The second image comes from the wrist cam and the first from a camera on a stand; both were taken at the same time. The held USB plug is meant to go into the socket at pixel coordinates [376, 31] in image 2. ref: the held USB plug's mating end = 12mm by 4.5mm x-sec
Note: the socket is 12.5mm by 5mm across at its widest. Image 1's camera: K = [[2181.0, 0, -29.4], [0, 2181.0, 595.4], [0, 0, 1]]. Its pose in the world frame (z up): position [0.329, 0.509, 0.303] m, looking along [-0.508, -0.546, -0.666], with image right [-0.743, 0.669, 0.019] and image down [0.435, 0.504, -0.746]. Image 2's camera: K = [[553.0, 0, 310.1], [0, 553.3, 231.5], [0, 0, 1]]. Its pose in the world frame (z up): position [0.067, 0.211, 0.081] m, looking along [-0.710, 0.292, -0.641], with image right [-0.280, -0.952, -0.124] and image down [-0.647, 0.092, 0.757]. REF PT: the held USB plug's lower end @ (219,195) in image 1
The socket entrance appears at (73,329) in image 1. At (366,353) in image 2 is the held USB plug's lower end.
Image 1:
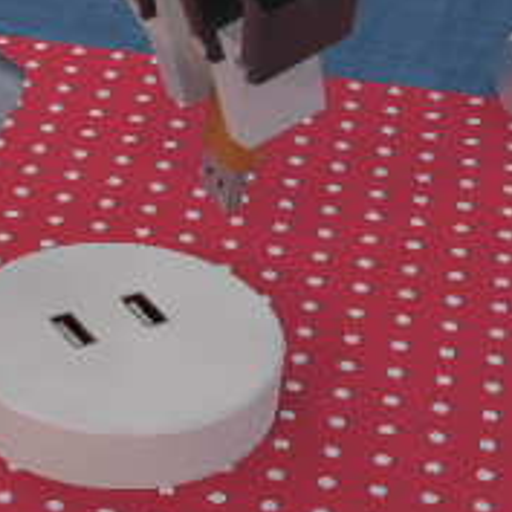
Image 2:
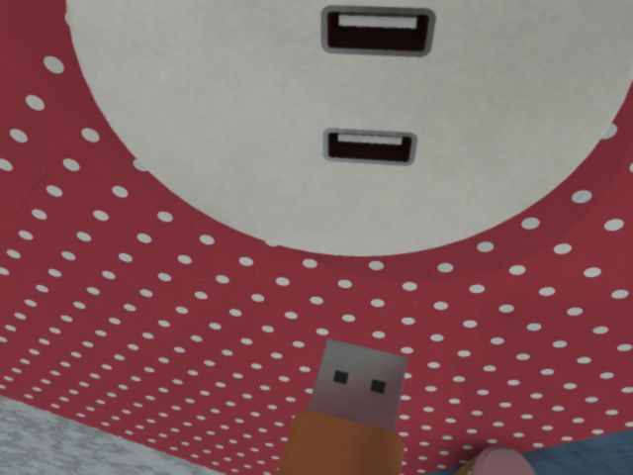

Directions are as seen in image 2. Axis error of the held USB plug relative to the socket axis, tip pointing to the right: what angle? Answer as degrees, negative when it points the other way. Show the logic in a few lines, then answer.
Tip at (366,353)
10 mm back along its center line: (351,417)
If it were straight, that would be at (361,418)
The difference has a component of 10.1 px to the left
At about 7.29 px/mm, that's 10.1 / 7.29 = 1.4 mm
Its back end leans asin(1.4 / 10) = 8° that way, so its tip points to the right
Answer: 8
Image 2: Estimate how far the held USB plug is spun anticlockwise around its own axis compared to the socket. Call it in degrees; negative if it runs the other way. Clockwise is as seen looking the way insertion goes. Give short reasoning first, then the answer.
Across its tip, its midline runs from (327,344) to (406,363)
Matched to the socket, that would run from (327,345) to (406,362)
So it's rolled about 2° clockwise
Answer: -2
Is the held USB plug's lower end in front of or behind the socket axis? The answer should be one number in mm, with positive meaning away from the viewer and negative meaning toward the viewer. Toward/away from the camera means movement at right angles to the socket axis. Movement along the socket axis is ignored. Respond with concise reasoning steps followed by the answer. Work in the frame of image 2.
Image 2: tip at (366,353), socket at (376,31)
Image 1: tip at (219,195), socket at (73,329)
Let g be the gap along the axis, d the offset away from image 2's camera, and s the offset to the right in image 2
s ≈ 1.8 mm
In image 2 it looks 45.1 mm out along the axis: 0.49 g + 0.87 d - 0.02 s = 45.1
In image 1 it looks 32.3 mm out along the axis: 0.82 g + 0.3 d + 0.49 s = 32.3
Solving: g = 24.4 mm, d = 38.2 mm
Answer: 38.2
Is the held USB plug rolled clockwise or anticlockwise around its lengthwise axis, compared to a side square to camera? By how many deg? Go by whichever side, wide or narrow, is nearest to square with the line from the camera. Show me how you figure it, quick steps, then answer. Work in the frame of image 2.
Across its tip, its midline runs from (327,344) to (406,363)
Square to the camera, that would run from (327,343) to (405,363)
So it's rolled about 2° anticlockwise
Answer: 2° anticlockwise
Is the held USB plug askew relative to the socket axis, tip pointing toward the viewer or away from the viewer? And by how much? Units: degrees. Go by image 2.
0°
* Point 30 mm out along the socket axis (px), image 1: (79,217)
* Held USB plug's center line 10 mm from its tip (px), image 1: (227,159)
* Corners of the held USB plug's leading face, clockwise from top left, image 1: (198,181), (215,177), (241,209), (224,213)
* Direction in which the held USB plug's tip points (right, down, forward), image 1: [-0.08, 0.66, 0.75]
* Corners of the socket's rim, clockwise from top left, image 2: (327,10), (429,14), (424,51), (327,47)
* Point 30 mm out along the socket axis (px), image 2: (361,204)
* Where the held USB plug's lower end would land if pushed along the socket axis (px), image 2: (374,229)
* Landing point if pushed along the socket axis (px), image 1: (209,285)
